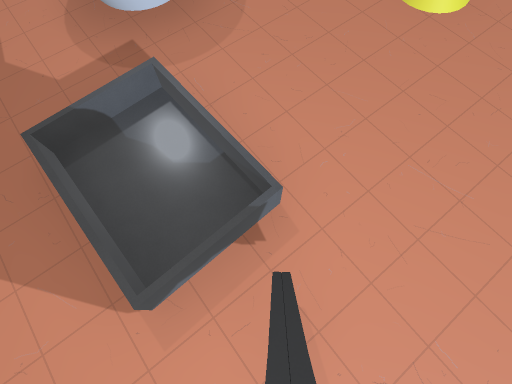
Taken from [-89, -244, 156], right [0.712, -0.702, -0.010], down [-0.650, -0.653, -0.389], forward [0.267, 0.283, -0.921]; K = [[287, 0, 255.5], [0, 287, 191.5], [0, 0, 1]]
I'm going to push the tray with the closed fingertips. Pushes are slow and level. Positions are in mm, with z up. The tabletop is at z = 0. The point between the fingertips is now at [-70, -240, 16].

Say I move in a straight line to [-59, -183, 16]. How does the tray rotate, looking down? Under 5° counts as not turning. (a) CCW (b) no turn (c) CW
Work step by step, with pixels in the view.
The push goes from [280, 277] to [218, 182].
In the view, it goes mostly up.
The center of mass is at [155, 172]. Projected to the push's height, it's at [150, 165].
The push's line passes right of the center of mass.
Pushing up, right of the center of mass, turns it counterclockwise.
Answer: a

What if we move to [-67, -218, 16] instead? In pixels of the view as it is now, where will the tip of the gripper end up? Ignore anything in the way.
[252, 238]

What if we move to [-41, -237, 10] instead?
[315, 232]

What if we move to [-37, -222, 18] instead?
[300, 202]

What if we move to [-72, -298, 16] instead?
[381, 383]

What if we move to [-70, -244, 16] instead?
[286, 282]
